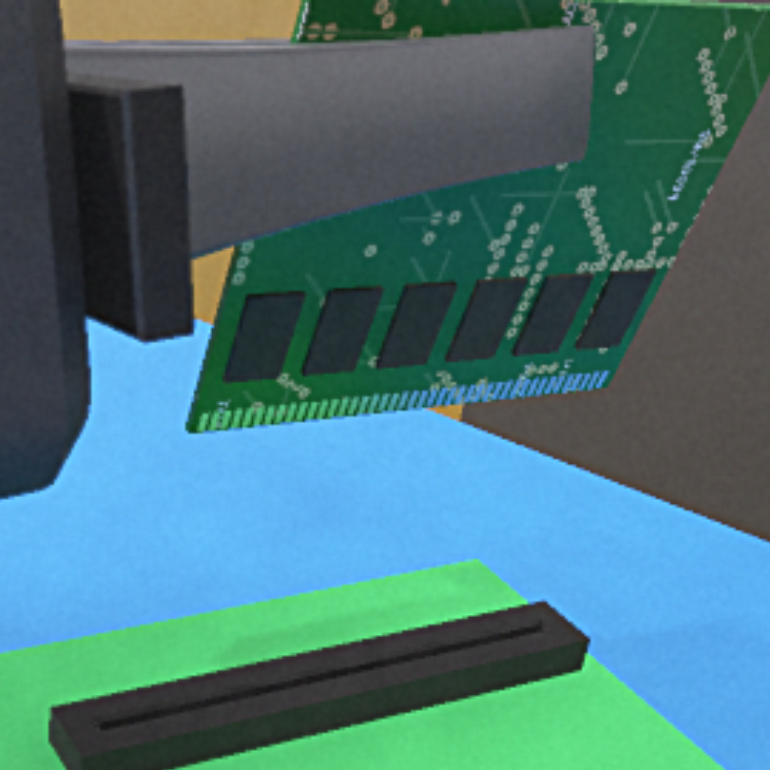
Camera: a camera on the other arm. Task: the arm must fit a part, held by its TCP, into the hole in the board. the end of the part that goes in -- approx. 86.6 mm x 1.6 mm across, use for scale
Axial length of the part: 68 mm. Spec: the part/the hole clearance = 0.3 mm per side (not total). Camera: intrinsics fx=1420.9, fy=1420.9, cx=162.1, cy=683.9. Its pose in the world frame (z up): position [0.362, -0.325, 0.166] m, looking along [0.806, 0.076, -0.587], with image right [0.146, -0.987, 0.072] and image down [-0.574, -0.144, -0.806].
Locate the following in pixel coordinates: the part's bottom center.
(412, 407)
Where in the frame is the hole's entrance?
(335, 671)
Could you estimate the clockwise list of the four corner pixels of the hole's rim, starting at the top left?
(105, 718), (531, 623), (538, 629), (110, 725)
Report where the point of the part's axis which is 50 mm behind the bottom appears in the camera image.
(528, 121)
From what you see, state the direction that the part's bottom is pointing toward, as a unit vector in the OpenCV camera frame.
[-0.21, 0.68, 0.70]
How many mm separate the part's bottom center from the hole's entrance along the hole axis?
37.7 mm
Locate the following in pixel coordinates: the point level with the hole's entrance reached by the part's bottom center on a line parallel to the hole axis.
(376, 596)
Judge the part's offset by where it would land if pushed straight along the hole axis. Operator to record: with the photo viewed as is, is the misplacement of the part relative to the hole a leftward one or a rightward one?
Rightward
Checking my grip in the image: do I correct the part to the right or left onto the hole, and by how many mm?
Left, 4.6 mm
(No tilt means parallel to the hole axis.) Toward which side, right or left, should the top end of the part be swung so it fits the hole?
left
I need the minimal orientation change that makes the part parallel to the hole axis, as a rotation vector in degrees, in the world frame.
[-9, 8, 0]
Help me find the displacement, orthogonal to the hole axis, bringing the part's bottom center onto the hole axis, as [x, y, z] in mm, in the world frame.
[-25.9, 6.2, 0.0]
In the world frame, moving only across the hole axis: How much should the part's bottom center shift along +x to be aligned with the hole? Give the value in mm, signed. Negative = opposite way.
-25.9
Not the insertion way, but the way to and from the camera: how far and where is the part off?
26.2 mm too far from the camera
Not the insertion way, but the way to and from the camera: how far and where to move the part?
26.2 mm closer to the camera
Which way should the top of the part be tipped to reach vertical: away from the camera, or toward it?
away
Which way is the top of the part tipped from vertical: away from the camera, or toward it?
toward
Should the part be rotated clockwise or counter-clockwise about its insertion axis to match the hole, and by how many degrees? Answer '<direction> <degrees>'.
clockwise 2
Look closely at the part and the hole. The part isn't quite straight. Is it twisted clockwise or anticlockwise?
anticlockwise
